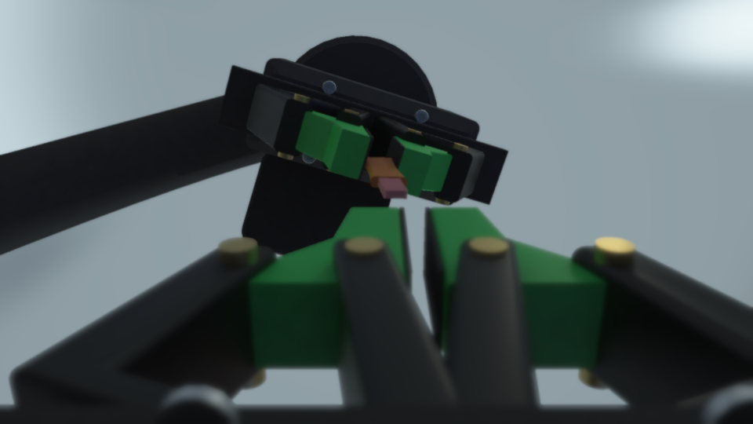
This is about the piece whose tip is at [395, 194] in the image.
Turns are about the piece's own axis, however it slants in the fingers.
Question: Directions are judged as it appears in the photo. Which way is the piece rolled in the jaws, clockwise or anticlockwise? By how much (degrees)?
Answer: 15.2 deg anticlockwise
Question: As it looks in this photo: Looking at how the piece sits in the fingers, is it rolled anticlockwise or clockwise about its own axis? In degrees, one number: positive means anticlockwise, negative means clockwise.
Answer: 15.2
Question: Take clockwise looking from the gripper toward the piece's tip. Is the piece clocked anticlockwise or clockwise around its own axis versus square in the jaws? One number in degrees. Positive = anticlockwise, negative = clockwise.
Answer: -15.2
